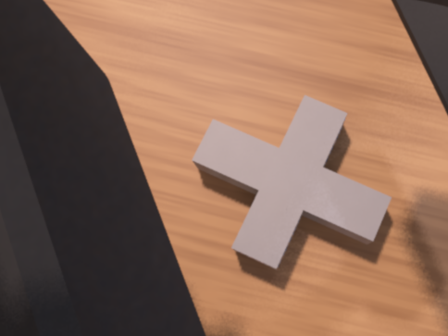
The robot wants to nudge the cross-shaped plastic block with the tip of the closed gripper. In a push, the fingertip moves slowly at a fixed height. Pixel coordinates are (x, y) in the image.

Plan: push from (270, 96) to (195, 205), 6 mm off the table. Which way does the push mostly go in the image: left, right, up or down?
down

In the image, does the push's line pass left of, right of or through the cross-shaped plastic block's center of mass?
Left of it

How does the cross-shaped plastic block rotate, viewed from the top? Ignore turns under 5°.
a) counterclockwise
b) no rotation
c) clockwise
a
